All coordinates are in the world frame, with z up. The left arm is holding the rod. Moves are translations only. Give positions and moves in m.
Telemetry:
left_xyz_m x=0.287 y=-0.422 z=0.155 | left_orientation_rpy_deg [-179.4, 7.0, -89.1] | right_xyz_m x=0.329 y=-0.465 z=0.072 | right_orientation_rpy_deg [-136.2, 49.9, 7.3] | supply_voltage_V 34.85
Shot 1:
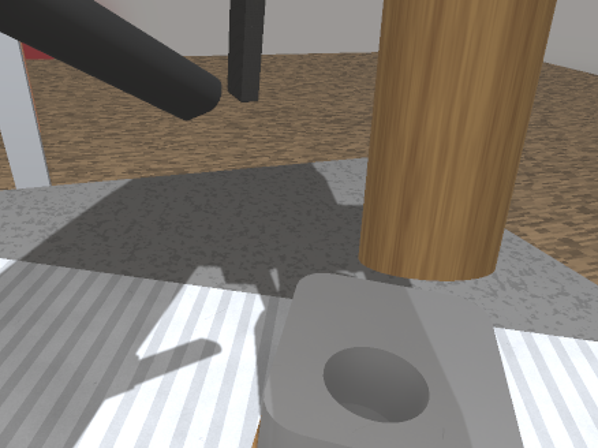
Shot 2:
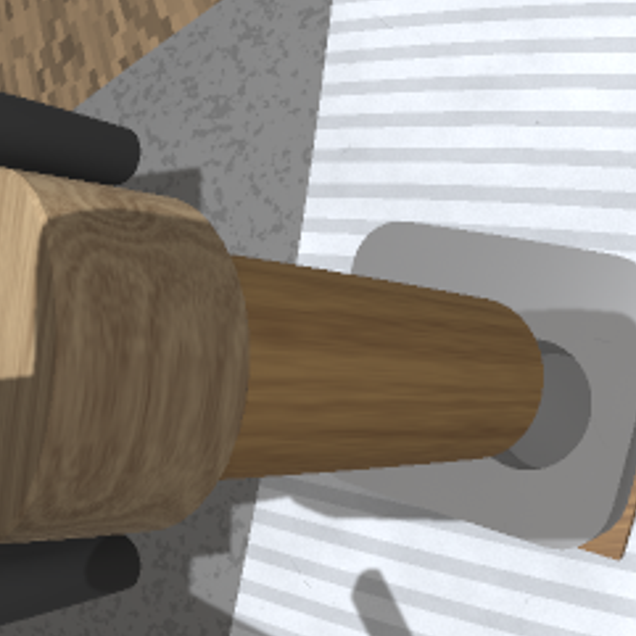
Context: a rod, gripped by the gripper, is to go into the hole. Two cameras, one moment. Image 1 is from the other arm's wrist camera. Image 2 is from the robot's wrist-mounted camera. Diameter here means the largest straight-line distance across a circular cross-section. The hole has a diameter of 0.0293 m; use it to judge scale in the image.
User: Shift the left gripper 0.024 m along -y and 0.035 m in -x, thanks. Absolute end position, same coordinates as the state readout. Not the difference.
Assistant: x=0.252 y=-0.446 z=0.155
